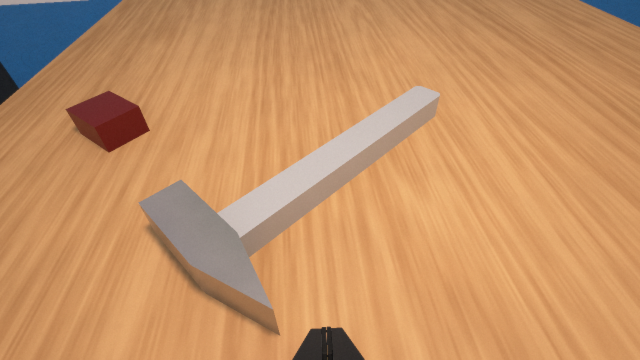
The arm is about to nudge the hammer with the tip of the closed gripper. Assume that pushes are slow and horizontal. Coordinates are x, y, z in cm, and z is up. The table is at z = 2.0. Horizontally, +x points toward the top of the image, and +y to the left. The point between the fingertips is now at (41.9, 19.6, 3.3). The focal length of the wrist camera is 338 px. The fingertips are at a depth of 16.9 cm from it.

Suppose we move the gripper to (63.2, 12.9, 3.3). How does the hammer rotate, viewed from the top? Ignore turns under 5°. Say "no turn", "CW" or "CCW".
CCW

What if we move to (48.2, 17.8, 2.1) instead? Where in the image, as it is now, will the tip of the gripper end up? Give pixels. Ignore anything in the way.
(352, 246)

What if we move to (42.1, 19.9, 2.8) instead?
(321, 337)
